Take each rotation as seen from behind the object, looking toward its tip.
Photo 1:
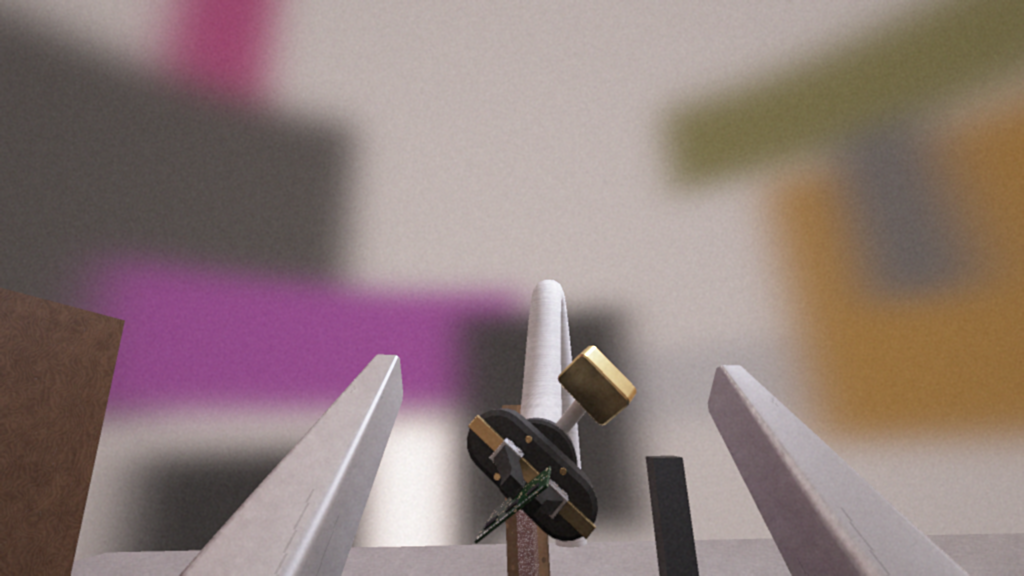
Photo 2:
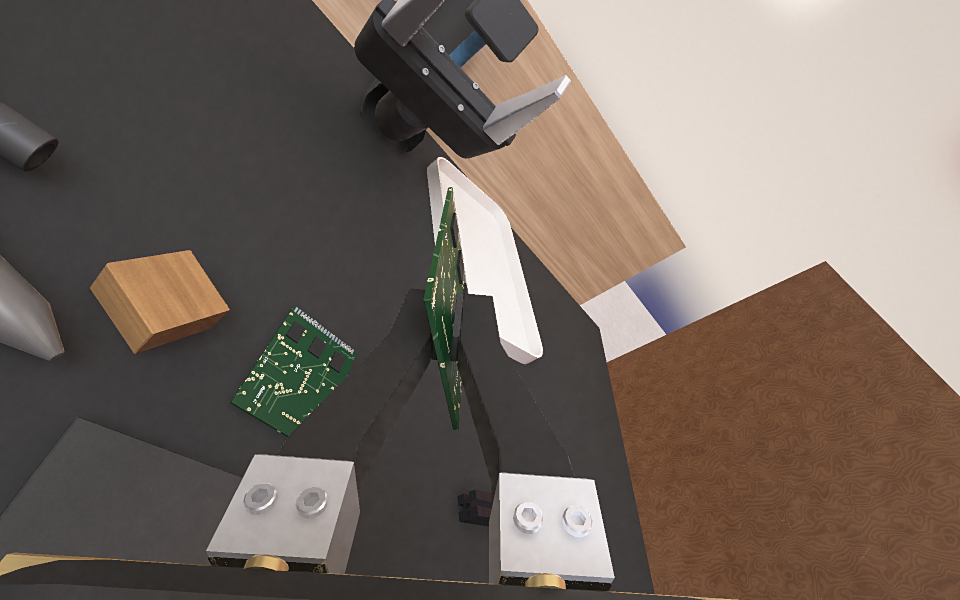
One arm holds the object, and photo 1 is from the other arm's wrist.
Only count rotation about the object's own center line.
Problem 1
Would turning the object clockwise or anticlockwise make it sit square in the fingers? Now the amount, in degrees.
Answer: clockwise, 12°
